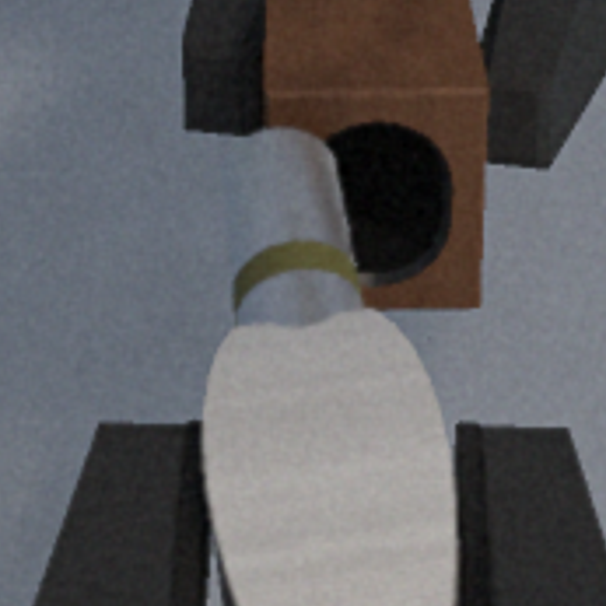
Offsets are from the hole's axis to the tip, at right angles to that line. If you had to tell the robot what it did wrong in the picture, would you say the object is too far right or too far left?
I'd say it's too far left.
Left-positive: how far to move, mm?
-7.7 mm
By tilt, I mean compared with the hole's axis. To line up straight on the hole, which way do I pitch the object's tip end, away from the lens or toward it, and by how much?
Away from the lens, 10°
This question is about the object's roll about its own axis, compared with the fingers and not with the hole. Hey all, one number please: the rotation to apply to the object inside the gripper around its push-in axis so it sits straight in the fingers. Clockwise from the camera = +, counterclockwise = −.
4°
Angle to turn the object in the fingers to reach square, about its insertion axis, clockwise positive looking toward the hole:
+4°
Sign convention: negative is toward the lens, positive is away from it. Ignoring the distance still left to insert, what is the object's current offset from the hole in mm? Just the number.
-3.5
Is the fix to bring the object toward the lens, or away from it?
Away from the lens, 3.5 mm.
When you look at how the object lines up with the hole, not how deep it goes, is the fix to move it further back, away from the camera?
Yes
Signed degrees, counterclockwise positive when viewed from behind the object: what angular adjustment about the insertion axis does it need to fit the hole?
-4
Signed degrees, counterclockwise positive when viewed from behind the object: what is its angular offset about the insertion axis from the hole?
+4
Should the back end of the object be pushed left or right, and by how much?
Left, 5°
